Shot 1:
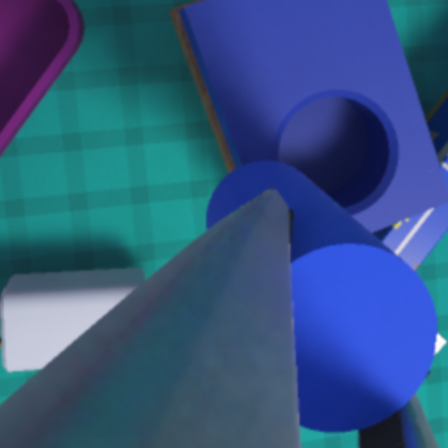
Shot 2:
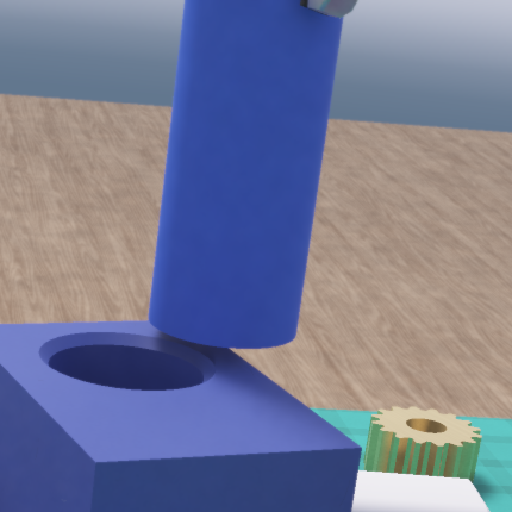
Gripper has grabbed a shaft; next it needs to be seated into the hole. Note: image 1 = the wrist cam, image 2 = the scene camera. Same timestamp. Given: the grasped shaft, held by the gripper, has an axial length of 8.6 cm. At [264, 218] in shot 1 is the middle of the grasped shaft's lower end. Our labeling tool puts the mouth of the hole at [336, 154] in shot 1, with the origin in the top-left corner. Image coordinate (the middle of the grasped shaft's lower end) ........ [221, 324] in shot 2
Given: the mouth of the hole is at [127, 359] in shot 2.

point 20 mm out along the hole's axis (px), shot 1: [355, 166]
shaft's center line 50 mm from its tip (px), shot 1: [301, 273]
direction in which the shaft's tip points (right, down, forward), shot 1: [-0.21, -0.11, 0.97]
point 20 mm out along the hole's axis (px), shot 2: [138, 258]
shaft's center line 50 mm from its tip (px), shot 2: [255, 72]
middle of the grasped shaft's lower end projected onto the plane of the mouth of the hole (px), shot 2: [219, 343]
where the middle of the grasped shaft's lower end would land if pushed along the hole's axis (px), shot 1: [262, 215]
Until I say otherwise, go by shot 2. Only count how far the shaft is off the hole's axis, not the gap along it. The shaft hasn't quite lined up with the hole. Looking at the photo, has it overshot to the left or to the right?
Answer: It has overshot to the right.
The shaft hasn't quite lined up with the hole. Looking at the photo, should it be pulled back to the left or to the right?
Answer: It should be pulled back to the left.
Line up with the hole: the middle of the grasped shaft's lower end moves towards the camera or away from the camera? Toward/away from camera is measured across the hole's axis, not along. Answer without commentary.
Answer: towards
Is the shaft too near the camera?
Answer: No
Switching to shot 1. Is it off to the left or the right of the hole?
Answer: left
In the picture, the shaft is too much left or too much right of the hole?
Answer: Too much left
